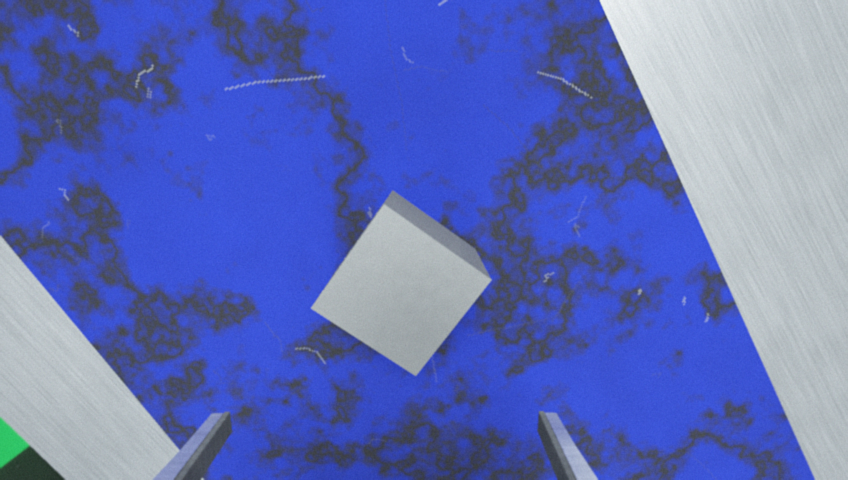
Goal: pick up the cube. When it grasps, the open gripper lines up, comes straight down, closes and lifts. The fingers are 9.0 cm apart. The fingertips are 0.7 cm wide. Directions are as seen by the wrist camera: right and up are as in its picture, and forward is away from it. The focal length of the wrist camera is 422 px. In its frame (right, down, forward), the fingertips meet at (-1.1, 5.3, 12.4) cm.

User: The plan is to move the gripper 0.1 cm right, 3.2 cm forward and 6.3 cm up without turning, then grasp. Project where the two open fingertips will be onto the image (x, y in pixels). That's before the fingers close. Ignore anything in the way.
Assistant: (274, 212) and (517, 213)

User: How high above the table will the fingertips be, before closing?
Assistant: 1.9 cm

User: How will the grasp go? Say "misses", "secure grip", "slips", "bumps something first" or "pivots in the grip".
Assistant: slips

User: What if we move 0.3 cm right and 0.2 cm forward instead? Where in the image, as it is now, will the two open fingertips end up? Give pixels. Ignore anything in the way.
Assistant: (246, 418) and (546, 417)
